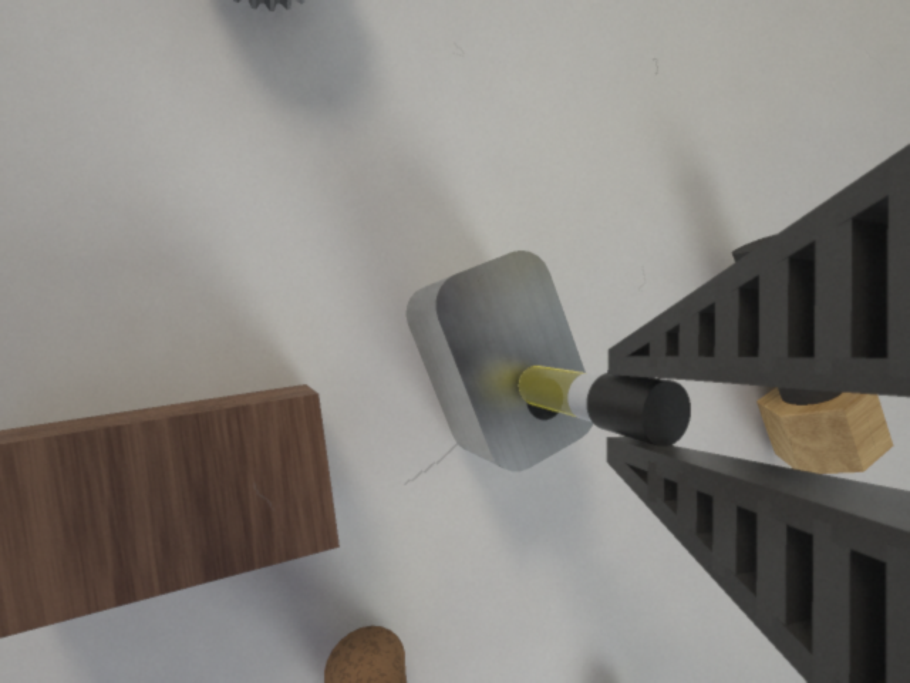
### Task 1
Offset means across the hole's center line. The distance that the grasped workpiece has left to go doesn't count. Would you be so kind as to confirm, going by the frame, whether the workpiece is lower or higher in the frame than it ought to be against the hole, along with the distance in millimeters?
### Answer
Higher, 3.1 mm

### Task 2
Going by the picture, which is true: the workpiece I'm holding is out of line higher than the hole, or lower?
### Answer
higher

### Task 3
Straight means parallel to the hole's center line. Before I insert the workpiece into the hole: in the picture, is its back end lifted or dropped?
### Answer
Dropped

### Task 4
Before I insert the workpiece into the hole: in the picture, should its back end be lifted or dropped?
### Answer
Lifted

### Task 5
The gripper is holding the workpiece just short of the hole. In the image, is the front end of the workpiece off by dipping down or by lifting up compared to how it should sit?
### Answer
up

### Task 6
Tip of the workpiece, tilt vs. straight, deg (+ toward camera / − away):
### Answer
4°

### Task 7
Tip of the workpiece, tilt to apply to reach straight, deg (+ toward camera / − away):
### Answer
-4°

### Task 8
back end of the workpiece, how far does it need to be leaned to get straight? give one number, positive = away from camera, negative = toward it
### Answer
-4°

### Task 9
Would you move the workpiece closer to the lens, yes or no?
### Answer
No

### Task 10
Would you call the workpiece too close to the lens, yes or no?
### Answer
Yes

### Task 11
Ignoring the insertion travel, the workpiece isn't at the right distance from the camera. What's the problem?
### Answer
It's too close to the camera.
